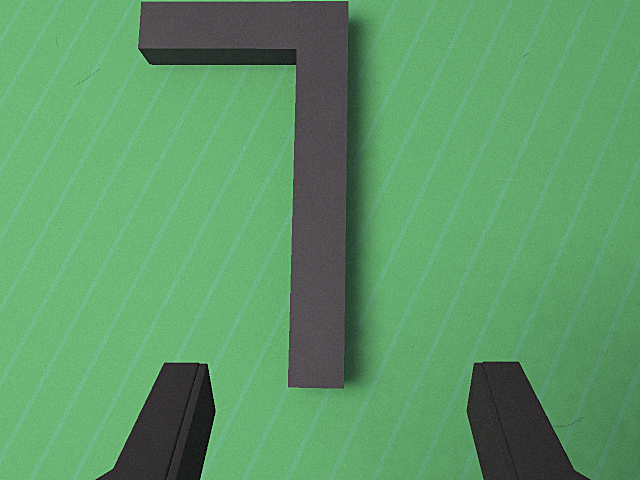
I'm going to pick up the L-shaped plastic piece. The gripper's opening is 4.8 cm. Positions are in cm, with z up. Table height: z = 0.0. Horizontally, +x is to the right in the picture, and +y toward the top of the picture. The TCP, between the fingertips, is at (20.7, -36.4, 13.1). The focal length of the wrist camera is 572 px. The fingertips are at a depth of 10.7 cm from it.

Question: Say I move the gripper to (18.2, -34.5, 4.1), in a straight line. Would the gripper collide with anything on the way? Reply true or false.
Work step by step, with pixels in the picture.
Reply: Path of the gripper's tip: (339, 386) to (267, 301)
Height above the table: 13.1 cm to 4.1 cm
Nothing is in the way.
Answer: false

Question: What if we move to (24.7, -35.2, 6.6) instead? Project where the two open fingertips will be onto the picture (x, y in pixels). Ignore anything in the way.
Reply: (393, 324) and (555, 323)

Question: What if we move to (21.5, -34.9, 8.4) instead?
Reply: (279, 312) and (456, 311)

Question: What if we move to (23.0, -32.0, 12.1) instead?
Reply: (333, 171) and (558, 168)

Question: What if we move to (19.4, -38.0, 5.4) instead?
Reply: (222, 412) and (374, 412)

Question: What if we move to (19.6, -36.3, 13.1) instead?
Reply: (152, 382) and (407, 381)
